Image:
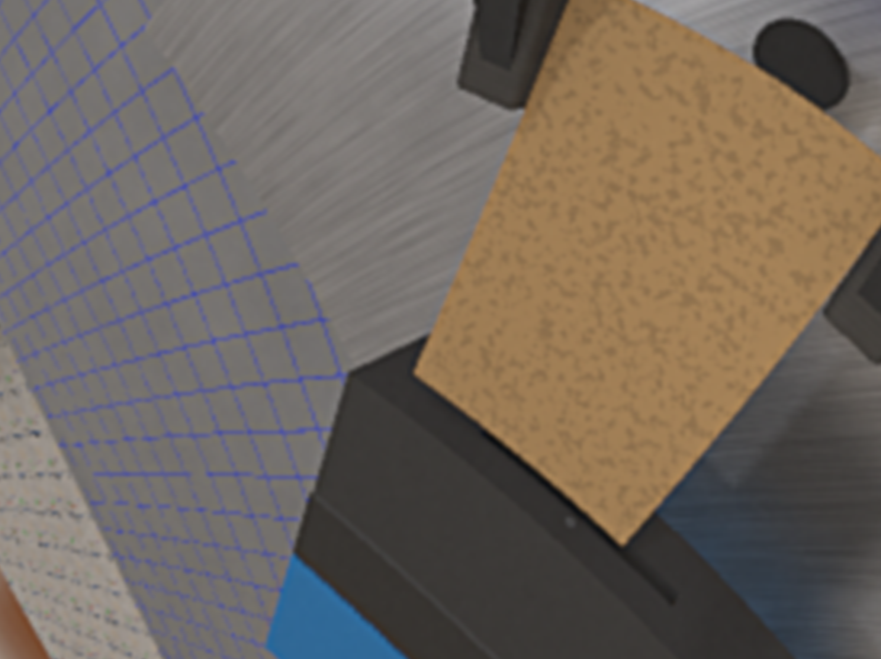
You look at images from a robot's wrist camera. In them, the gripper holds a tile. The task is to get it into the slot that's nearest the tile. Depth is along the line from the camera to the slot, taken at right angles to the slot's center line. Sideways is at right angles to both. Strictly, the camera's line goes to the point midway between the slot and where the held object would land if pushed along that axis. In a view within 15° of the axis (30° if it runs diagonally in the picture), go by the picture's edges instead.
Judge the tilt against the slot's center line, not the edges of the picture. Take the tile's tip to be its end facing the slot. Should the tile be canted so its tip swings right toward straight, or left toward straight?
Right
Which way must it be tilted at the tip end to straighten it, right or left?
right
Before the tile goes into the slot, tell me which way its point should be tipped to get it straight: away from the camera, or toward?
Away
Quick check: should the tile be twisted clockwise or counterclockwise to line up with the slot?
clockwise
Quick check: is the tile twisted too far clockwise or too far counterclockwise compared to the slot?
counterclockwise
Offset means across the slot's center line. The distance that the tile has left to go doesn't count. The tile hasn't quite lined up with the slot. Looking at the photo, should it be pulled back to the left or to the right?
It should be pulled back to the right.
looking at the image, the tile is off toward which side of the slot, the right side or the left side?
the left side
